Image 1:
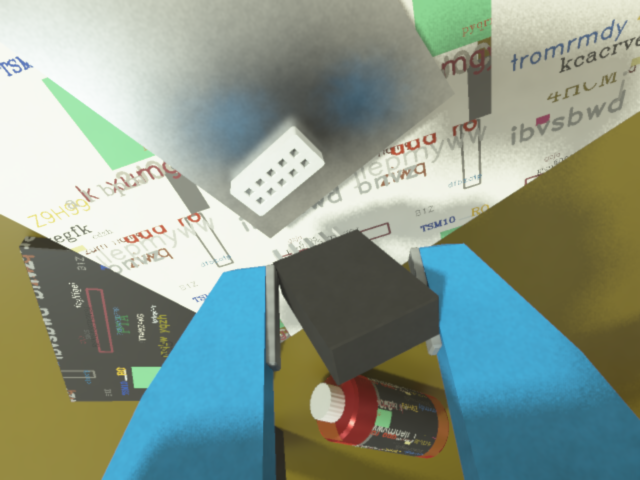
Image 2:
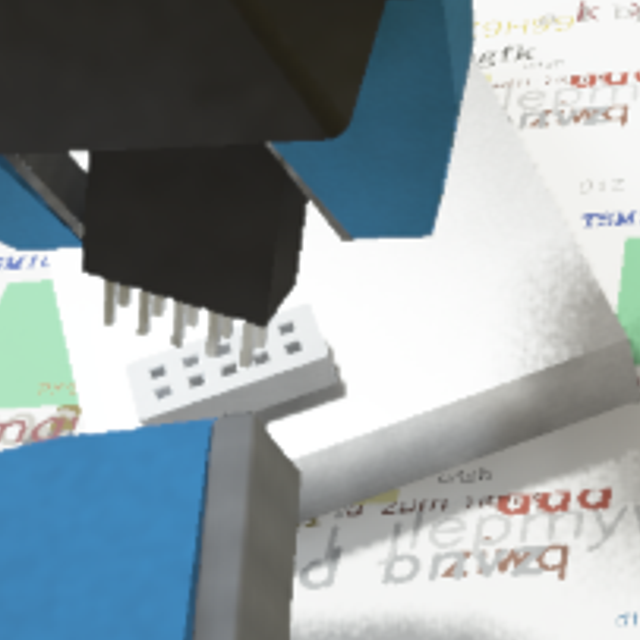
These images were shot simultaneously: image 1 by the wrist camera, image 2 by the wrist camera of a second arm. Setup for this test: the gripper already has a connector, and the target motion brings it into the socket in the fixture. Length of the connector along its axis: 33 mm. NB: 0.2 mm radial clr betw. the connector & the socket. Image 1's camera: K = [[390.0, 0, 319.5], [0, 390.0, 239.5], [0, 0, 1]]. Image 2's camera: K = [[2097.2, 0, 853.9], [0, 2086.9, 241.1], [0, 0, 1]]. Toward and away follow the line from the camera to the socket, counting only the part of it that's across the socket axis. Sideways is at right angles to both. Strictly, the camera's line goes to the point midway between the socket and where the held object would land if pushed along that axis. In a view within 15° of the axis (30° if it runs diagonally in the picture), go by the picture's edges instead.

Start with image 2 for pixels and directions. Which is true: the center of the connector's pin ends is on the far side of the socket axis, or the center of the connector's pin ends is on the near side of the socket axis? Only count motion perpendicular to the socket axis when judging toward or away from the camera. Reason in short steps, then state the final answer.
Image 2: tip at [184, 334], socket at [226, 359]
Image 1: tip at [306, 246], socket at [277, 178]
Let g be the gap along the axis, d the offset away from image 2's camera, and s the offset to the right in image 2
s ≈ -2.9 mm
In image 2 it looks 3.8 mm out along the axis: 0.78 g + 0.63 d = 3.8
In image 1 it looks 15.1 mm out along the axis: 0.53 g - 0.62 d - 0.58 s = 15.1
Solving: g = 13.2 mm, d = -10.3 mm
Answer: near side
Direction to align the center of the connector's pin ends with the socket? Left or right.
right
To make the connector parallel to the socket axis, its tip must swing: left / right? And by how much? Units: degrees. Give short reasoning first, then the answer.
Tip at [184, 334]
20 mm back along its center line: [202, 166]
If it were straight, that would be at [120, 176]
The difference has a component of 79.4 px right
At about 11.18 px/mm, that's 79.4 / 11.18 = 7.1 mm
Its back end leans asin(7.1 / 20) = 21° that way, so its tip points left
Answer: right, 21°
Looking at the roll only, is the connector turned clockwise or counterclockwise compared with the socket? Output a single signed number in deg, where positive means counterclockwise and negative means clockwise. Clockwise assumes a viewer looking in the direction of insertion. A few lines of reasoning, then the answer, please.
Across its tip, its midline runs from [112, 312] to [257, 356]
Matched to the socket, that would run from [104, 338] to [262, 330]
So it's rolled about 33° clockwise
Answer: -33
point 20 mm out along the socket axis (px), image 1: [282, 235]
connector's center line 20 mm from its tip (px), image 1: [350, 296]
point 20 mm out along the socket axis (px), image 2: [169, 215]
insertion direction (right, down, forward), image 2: [0.09, 0.76, 0.64]
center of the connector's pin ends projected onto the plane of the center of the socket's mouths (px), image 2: [223, 428]
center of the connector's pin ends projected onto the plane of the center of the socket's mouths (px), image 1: [301, 210]
